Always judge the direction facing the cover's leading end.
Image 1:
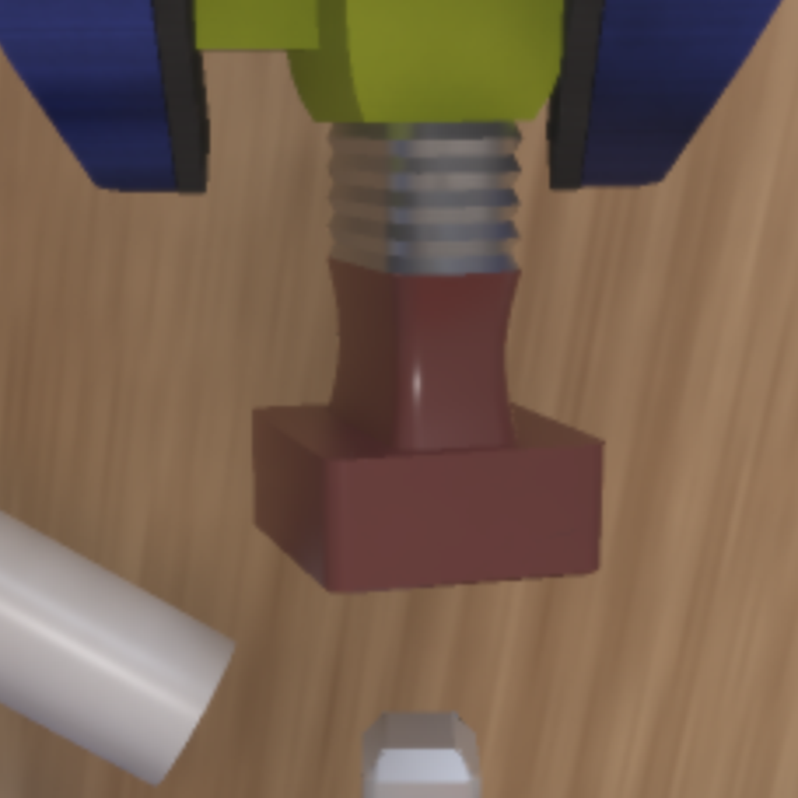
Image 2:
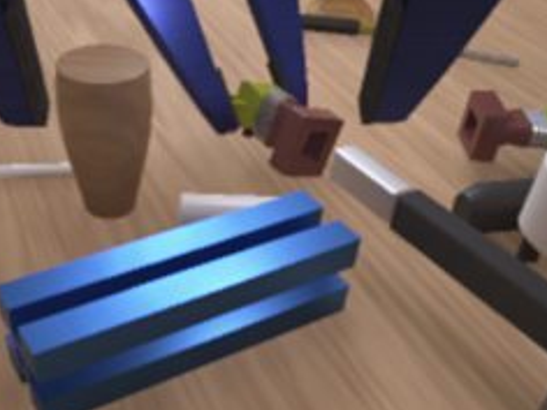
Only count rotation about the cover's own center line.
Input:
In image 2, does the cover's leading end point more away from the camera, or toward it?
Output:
toward
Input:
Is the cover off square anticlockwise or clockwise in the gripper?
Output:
clockwise
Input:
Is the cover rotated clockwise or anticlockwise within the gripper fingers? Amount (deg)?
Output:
17° clockwise
